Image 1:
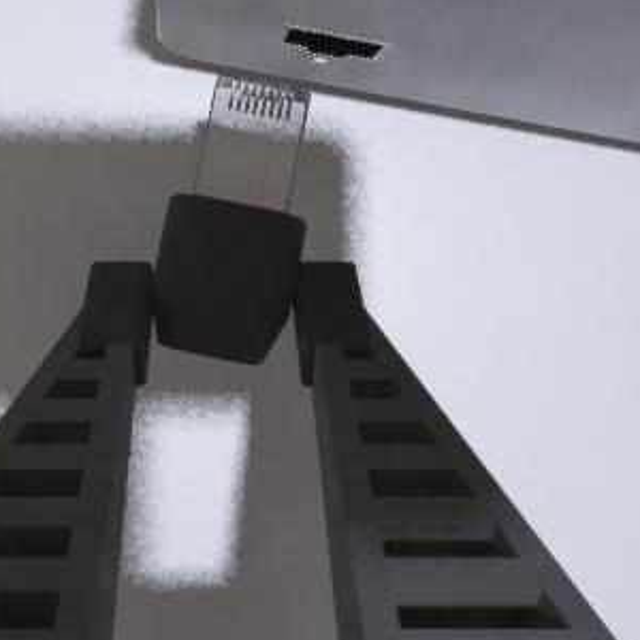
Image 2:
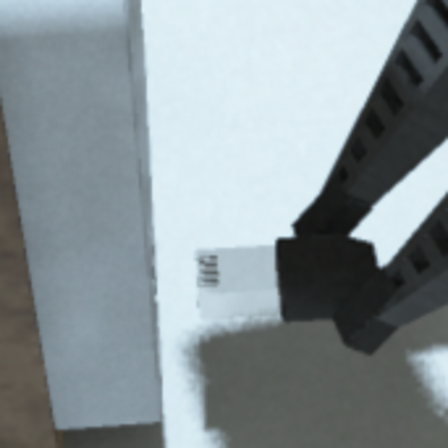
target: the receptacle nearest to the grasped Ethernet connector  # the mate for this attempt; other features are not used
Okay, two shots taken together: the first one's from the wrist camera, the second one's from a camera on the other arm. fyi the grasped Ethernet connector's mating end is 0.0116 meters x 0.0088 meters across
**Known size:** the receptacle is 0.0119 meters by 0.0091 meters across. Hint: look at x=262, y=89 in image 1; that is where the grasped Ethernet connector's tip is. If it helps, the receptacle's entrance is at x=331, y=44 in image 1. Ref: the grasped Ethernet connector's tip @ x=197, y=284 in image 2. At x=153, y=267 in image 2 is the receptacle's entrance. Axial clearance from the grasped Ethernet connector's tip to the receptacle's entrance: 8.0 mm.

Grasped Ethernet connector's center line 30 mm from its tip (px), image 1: x=214, y=328
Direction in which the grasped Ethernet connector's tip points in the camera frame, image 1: [0.20, -0.97, 0.10]
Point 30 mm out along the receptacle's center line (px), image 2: x=309, y=256
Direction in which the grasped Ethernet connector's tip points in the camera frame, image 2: [-1.00, 0.06, 0.01]
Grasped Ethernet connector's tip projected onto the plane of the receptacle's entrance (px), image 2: x=154, y=287
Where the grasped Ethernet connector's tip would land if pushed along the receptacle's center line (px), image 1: x=273, y=28
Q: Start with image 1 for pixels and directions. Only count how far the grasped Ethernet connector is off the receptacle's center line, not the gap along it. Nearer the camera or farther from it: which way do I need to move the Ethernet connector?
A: Farther from it.
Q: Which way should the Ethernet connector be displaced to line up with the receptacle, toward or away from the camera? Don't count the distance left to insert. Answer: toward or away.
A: away
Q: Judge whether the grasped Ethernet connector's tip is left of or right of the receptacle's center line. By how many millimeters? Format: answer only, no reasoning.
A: Left, 7.6 mm
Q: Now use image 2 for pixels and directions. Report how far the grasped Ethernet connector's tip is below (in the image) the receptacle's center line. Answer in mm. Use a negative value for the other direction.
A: 3.7
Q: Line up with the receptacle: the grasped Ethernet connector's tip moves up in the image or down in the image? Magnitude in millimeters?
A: Up, 3.7 mm
